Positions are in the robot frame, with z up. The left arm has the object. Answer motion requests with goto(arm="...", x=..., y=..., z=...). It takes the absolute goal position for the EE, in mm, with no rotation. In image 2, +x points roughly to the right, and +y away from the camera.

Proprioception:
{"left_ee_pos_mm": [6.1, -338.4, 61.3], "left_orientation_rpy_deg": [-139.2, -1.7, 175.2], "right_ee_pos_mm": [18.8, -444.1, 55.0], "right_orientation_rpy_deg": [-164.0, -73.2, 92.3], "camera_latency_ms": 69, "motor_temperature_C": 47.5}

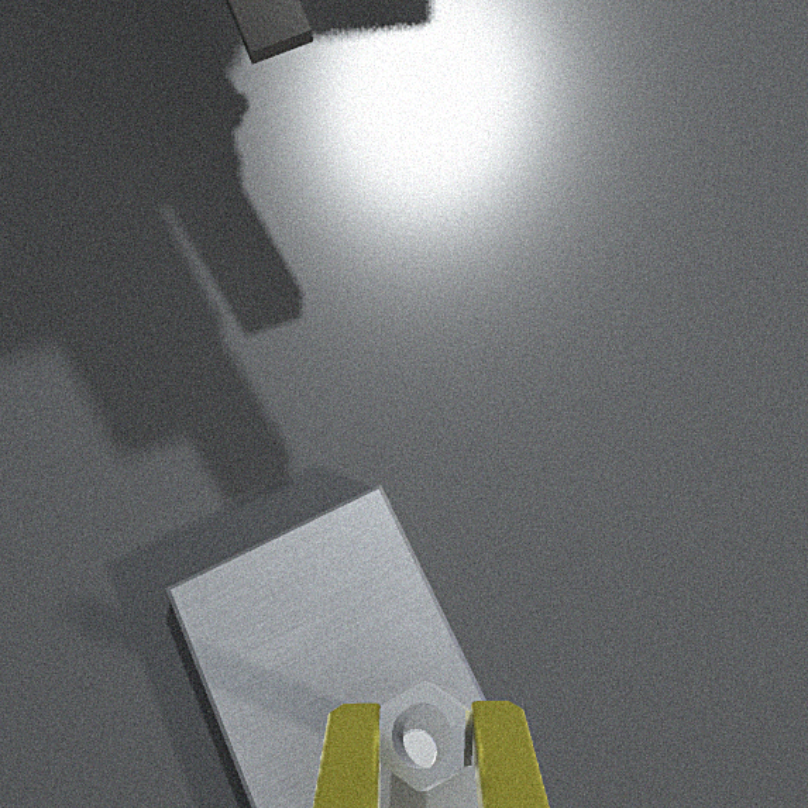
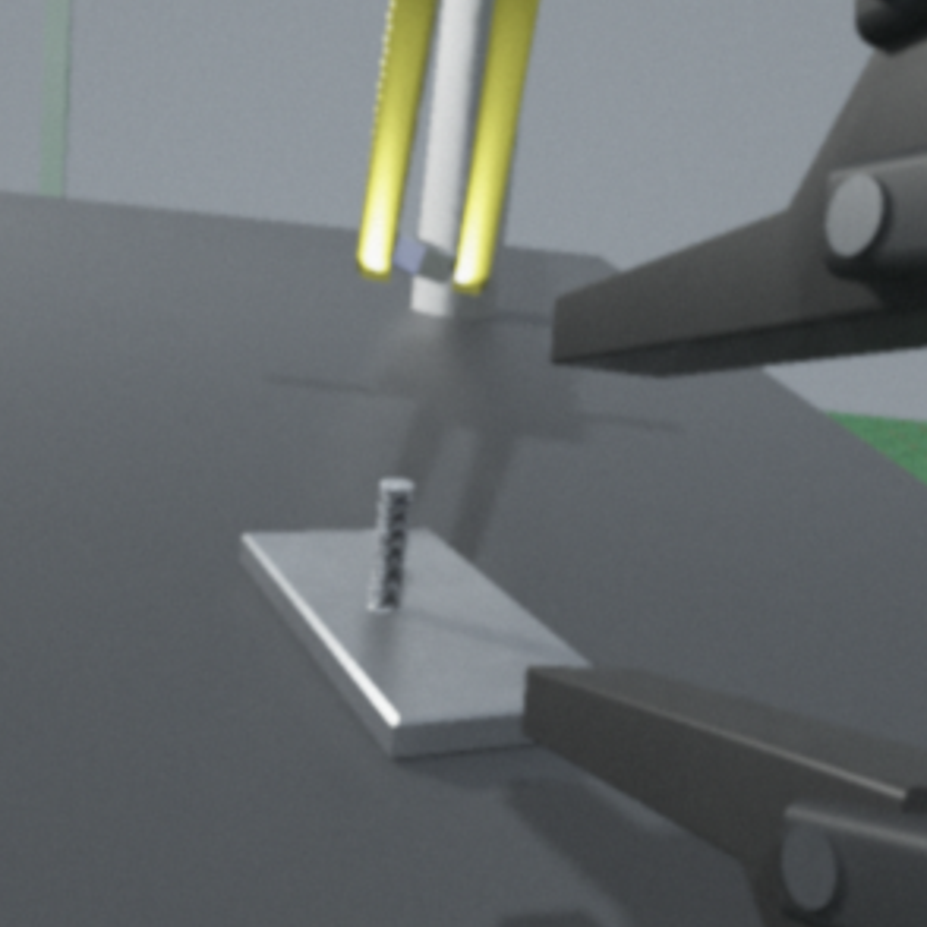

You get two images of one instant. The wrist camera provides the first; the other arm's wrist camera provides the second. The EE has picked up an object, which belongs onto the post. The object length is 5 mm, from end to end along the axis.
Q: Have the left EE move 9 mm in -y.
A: goto(arm="left", x=6.1, y=-347.4, z=61.3)
